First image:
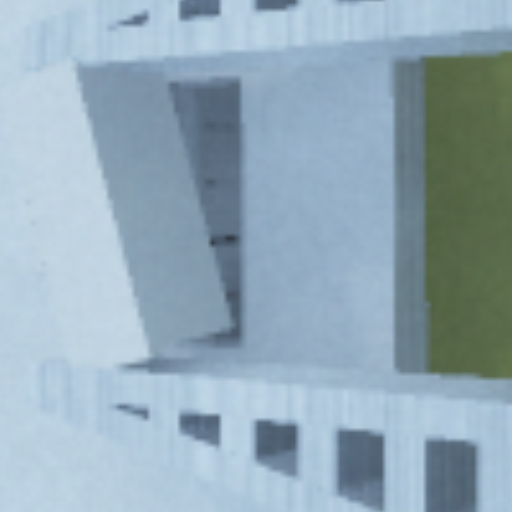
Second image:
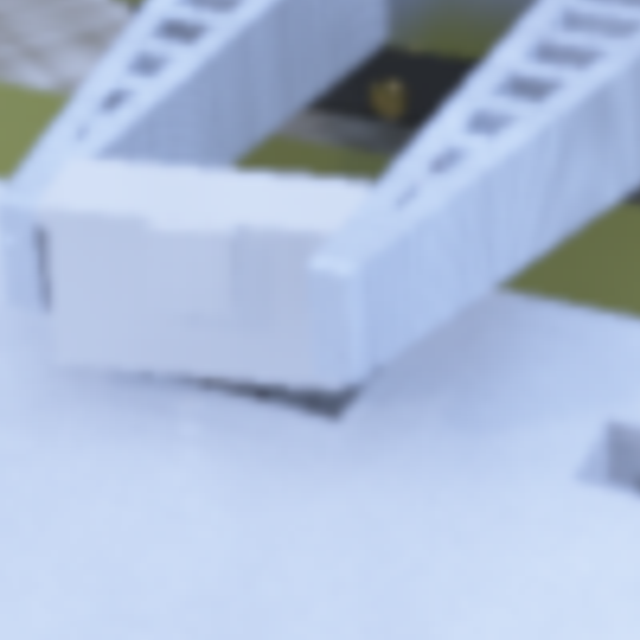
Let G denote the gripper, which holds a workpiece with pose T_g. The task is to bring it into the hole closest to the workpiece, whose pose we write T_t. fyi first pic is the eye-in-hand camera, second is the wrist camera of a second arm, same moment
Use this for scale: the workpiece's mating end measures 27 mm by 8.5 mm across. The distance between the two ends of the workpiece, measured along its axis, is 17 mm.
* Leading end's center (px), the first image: [165, 209]
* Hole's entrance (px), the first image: [202, 212]
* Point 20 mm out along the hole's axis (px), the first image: [94, 215]
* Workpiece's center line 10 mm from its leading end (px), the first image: [112, 214]
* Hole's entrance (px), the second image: [231, 361]
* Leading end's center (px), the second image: [211, 351]
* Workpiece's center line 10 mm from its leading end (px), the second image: [208, 260]
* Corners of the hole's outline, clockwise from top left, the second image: [81, 357], [134, 307], [383, 365], [338, 421]
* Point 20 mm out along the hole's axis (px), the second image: [218, 177]
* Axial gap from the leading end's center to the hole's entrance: 2.8 mm
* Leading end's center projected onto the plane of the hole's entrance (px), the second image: [213, 377]
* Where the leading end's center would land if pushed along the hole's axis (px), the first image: [179, 209]

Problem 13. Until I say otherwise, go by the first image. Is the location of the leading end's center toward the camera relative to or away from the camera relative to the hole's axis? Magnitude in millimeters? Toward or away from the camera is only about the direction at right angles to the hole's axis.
Away, 2.8 mm

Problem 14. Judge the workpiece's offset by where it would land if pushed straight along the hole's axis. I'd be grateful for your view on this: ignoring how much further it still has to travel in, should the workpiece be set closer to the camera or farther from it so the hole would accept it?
closer

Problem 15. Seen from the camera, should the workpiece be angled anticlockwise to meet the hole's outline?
No

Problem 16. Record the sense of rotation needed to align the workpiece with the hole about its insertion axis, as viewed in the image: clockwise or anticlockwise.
clockwise

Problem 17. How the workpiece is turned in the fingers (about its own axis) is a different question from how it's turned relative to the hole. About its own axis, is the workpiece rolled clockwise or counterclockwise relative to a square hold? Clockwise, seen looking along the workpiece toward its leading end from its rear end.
Counterclockwise

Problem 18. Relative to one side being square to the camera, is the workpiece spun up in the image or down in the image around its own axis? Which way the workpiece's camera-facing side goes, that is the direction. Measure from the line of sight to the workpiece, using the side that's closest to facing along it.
Up

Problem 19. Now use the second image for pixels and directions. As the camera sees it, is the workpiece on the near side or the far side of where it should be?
the near side

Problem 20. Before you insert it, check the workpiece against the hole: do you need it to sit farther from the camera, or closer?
Farther
